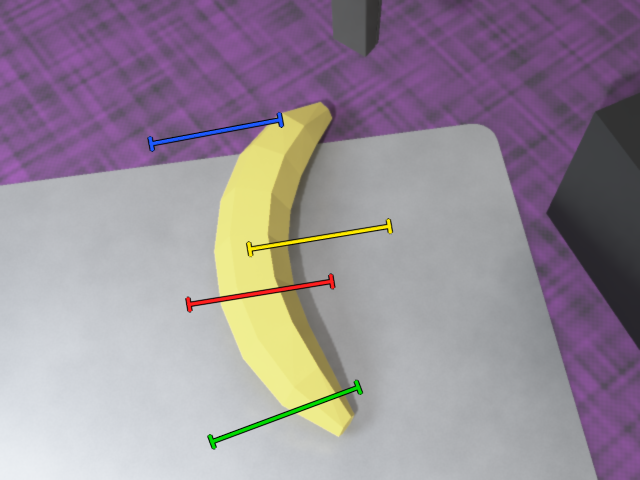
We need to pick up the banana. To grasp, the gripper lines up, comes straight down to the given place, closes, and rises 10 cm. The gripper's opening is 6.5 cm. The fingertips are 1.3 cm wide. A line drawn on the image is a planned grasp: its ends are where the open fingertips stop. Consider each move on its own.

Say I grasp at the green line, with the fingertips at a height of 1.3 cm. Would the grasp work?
No

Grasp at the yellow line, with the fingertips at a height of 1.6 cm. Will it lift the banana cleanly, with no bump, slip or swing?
No

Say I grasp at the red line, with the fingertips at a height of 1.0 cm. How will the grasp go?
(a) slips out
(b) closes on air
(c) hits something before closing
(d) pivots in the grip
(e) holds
e
